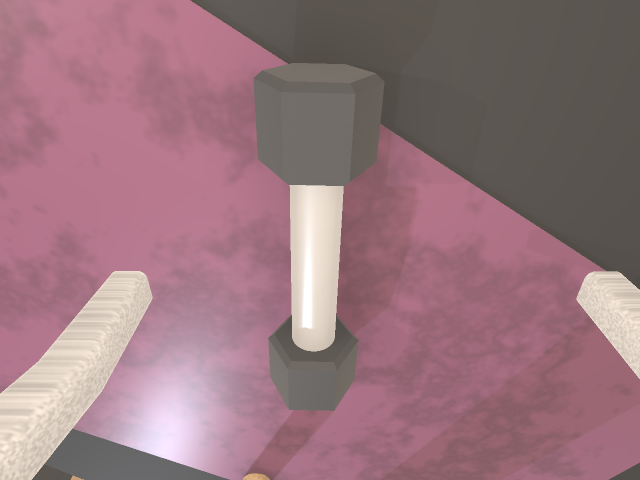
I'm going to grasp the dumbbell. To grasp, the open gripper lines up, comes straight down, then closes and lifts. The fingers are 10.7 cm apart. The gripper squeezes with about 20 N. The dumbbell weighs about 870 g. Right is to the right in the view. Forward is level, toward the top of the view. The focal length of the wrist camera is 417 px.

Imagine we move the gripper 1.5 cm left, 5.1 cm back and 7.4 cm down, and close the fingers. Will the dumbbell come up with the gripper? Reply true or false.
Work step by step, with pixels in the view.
Open fingertips: (198, 274) and (429, 275)
Their height above the table: 3.7 cm
Way in: clear.
Between the pads: nothing. They close 0.3 cm short of it.
Answer: false

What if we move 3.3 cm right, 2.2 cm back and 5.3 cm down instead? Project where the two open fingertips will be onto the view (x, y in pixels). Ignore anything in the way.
(295, 245) and (574, 245)

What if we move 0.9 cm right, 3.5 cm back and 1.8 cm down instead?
(220, 336) and (544, 337)

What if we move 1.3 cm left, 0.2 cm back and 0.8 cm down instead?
(114, 273) and (514, 273)
